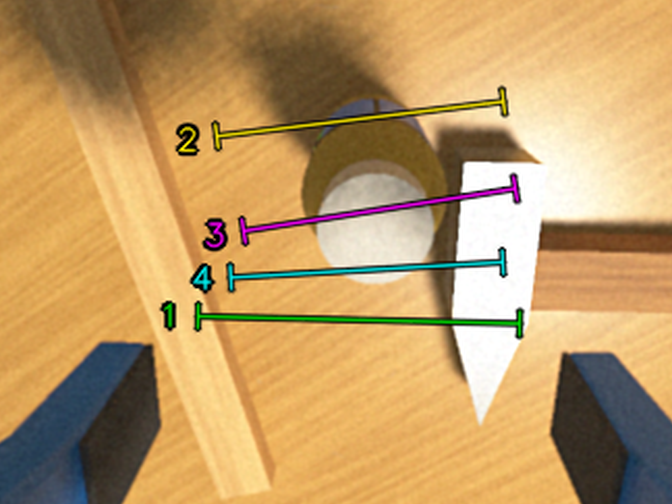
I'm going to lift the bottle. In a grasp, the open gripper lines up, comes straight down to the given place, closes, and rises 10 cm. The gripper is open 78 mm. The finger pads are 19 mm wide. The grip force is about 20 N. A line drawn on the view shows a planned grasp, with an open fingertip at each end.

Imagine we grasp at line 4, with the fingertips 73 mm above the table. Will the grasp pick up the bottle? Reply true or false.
false
